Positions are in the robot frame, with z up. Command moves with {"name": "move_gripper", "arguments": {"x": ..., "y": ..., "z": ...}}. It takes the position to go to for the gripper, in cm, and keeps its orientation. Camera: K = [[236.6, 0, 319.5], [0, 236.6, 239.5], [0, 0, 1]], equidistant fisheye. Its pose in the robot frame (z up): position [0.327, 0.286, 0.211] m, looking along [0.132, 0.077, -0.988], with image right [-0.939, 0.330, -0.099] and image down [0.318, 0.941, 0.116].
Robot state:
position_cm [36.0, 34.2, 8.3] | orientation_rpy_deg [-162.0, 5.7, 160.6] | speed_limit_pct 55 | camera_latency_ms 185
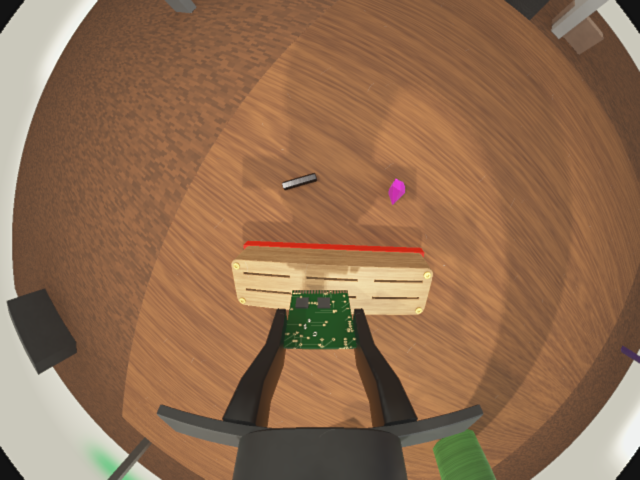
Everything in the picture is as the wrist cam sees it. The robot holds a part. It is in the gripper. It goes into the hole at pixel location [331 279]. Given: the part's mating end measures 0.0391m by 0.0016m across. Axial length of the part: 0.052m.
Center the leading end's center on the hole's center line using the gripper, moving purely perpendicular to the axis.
{"name": "move_gripper", "arguments": {"x": 35.3, "y": 34.4, "z": 8.3}}
